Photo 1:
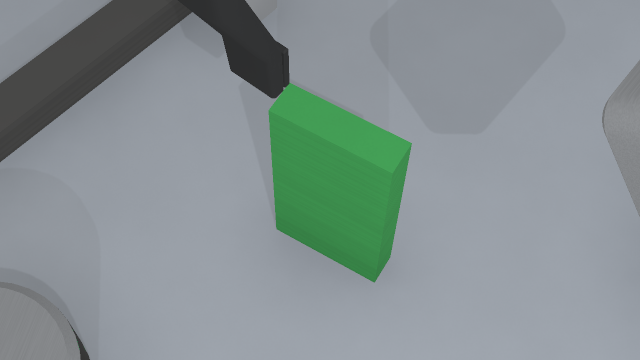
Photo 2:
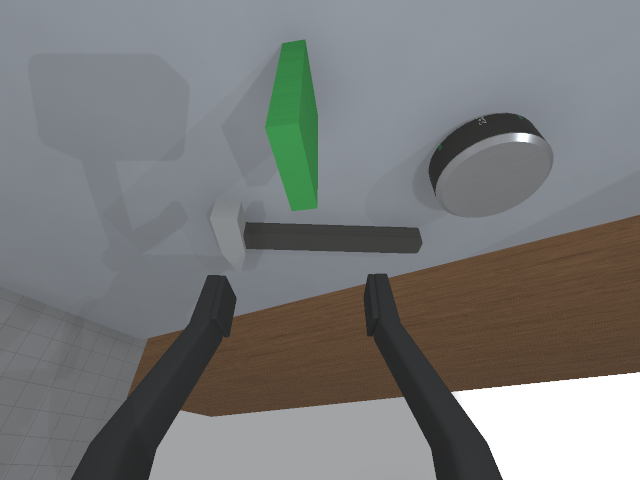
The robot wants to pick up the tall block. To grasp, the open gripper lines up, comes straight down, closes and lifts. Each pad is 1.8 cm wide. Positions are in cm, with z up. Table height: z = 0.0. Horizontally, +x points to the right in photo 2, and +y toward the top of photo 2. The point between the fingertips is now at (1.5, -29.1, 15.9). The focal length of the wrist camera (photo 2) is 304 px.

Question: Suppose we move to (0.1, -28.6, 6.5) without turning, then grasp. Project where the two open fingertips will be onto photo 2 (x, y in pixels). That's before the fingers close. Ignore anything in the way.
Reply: (235, 137) and (326, 136)

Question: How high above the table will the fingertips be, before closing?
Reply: 6.5 cm

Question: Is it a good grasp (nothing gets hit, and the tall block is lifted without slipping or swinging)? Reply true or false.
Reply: true

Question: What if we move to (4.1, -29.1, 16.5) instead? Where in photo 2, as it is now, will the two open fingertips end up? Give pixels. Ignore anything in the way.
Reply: (299, 301) and (437, 300)

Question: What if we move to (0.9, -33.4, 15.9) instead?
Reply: (240, 330) and (344, 329)

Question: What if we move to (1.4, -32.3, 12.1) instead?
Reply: (255, 256) and (350, 255)

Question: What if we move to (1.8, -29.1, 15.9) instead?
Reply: (240, 286) and (373, 285)

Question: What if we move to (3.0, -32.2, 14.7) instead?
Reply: (280, 296) and (385, 295)

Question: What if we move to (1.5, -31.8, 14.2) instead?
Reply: (250, 284) and (355, 283)

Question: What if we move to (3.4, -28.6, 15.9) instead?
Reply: (278, 279) and (416, 278)
